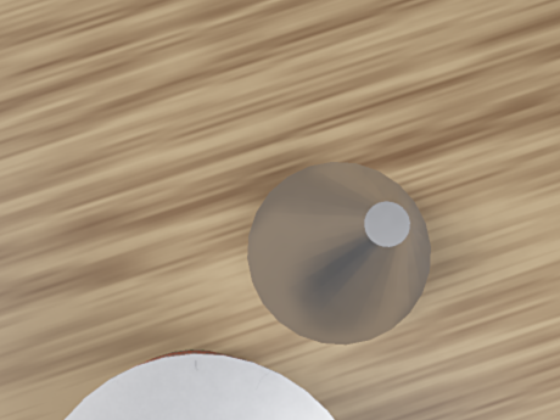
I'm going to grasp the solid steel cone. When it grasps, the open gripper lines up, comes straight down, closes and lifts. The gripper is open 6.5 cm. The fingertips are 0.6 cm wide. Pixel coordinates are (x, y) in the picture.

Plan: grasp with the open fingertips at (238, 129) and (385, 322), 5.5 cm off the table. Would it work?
No.
